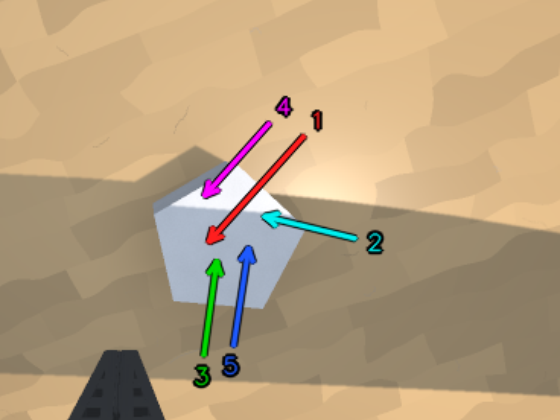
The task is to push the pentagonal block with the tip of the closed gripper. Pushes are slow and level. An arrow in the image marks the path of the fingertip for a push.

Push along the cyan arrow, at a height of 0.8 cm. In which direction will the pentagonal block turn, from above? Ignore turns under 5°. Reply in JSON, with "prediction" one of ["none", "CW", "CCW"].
{"prediction": "CCW"}
